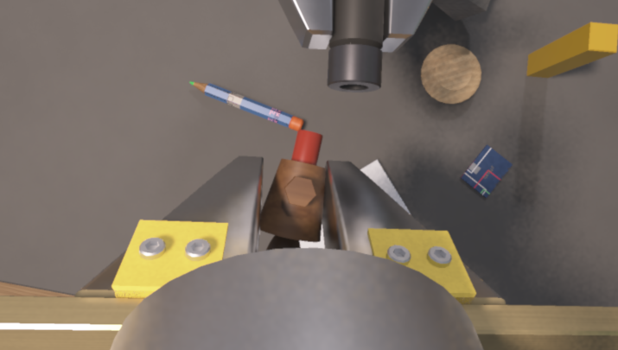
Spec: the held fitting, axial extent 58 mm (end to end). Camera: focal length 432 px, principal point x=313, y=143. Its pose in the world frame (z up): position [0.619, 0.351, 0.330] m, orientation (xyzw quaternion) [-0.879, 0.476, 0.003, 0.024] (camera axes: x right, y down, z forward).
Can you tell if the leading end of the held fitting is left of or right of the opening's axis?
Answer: left
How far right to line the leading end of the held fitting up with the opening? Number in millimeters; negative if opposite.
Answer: +11.1
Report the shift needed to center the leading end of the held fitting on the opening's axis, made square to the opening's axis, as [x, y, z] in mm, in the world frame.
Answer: [5.7, -9.5, 1.8]
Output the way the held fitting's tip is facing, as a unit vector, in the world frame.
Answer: [0.93, 0.35, -0.05]
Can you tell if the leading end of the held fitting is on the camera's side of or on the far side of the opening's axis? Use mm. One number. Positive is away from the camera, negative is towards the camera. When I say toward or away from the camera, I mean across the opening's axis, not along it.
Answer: +1.7
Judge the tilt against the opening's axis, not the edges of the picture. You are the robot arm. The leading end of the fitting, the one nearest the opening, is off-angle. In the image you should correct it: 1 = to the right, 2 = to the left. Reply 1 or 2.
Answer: 2
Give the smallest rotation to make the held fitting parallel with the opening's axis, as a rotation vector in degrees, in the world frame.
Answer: [1, -1, 10]
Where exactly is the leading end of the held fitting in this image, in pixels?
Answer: x=310, y=132
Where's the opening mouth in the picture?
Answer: x=353, y=87
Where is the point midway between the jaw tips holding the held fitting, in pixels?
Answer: x=293, y=181
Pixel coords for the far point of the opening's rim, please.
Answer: x=353, y=90
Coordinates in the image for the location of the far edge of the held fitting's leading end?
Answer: x=311, y=134
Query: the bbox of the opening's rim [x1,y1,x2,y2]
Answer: [340, 84, 367, 90]
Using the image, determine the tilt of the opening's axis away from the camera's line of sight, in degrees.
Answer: 78°
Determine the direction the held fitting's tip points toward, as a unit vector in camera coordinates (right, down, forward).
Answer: [0.22, -0.97, 0.08]
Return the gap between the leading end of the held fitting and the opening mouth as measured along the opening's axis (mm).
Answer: 12.5 mm
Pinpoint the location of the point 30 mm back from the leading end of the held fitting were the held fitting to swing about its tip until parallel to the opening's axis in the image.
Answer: x=305, y=245
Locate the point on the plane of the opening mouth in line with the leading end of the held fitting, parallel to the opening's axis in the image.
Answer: x=312, y=87
